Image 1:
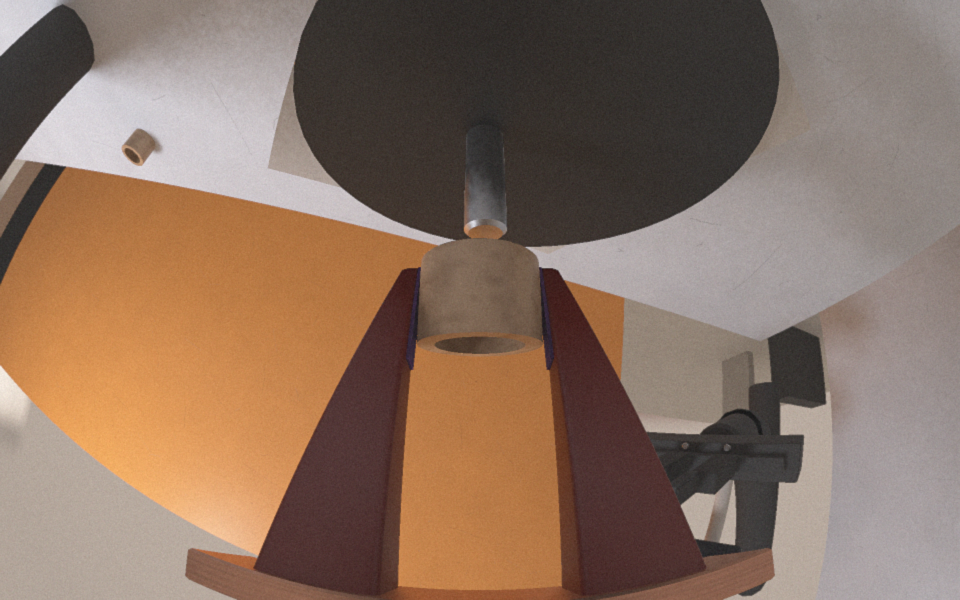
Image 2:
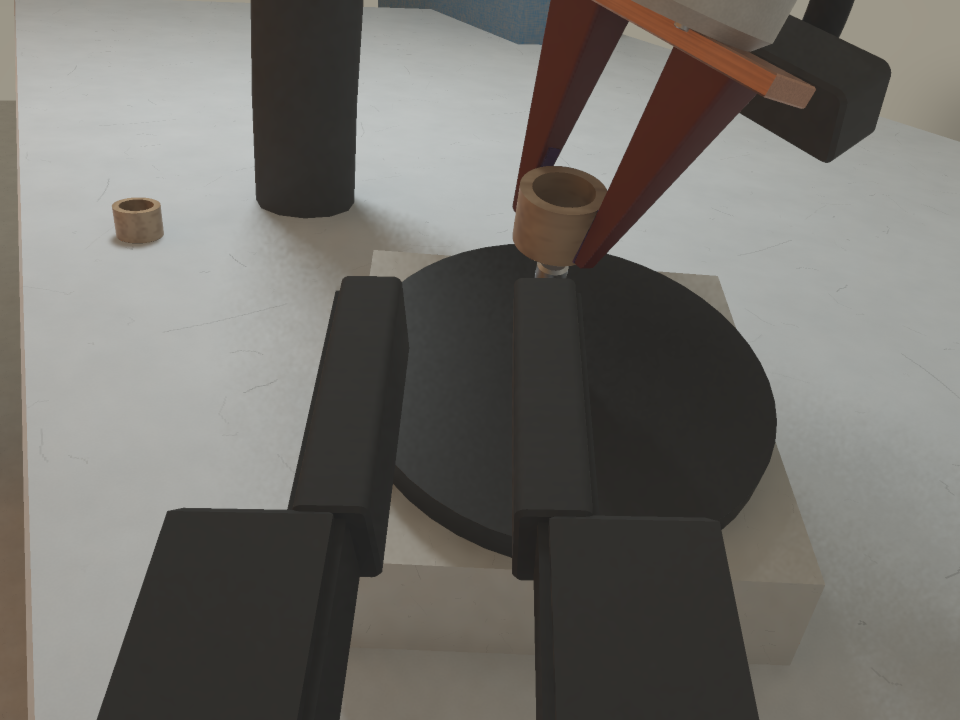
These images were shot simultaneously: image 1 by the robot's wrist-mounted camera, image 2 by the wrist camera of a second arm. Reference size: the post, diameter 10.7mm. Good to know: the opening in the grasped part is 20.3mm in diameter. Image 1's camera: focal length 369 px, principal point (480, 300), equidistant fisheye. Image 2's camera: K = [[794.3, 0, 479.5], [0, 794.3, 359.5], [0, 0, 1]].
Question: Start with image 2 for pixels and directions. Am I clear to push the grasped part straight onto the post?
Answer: Yes. It's lined up and straight, so guide it straight on.
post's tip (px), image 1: (485, 233)
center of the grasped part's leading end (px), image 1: (480, 264)
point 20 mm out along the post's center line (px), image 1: (485, 311)
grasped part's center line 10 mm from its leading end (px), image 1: (479, 304)
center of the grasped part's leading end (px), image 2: (554, 240)
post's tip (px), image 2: (553, 262)
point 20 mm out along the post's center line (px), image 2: (563, 213)
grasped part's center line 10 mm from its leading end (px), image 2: (559, 215)
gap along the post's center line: 8 mm
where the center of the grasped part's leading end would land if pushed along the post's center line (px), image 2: (550, 260)
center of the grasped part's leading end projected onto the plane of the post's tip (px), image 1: (480, 233)
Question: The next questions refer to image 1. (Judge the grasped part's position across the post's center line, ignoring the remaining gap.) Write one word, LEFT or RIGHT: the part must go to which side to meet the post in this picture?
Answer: RIGHT
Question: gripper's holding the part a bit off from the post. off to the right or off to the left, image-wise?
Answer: to the left
